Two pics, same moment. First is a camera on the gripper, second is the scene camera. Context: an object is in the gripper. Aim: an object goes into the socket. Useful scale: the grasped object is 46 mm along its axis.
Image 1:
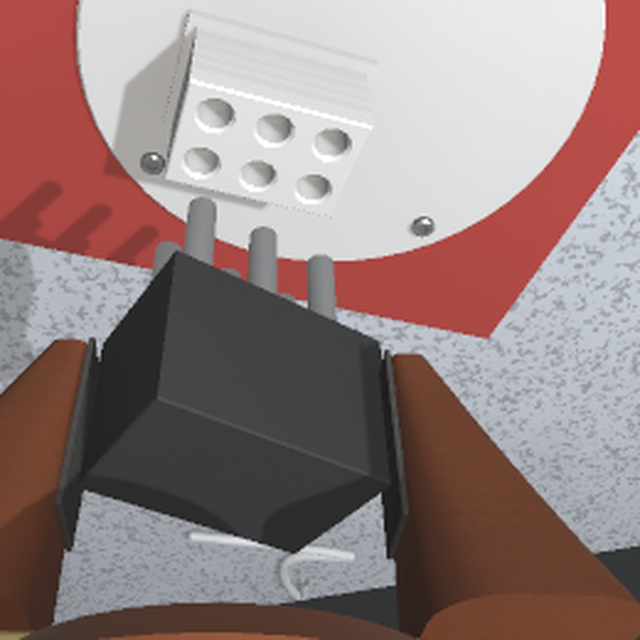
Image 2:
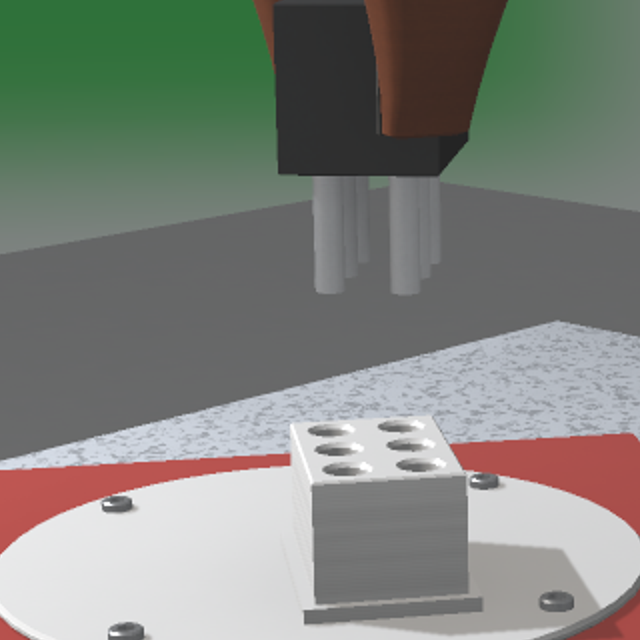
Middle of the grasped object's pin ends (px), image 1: [245, 257]
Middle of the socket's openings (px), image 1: [265, 154]
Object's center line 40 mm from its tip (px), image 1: [236, 450]
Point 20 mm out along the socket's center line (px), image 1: [264, 220]
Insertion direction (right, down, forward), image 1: [-0.01, -0.71, 0.71]
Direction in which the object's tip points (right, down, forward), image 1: [-0.01, -0.71, 0.71]
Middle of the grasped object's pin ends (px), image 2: [380, 275]
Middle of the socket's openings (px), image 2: [375, 446]
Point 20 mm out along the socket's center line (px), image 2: [372, 330]
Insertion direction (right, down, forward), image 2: [0.00, 0.98, 0.22]
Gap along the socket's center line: 29.7 mm
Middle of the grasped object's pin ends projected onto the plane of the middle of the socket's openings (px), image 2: [384, 451]
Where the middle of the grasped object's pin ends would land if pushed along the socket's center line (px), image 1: [249, 155]
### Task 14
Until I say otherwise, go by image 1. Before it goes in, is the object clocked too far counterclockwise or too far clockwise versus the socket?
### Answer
clockwise
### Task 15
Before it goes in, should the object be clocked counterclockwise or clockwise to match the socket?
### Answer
counterclockwise
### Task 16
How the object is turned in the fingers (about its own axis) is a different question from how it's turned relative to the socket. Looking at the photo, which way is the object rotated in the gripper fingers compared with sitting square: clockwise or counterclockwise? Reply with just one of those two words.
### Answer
clockwise
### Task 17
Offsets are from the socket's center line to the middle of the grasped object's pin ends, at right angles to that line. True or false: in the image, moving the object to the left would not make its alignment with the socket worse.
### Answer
False
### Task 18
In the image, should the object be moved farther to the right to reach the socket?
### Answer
Yes
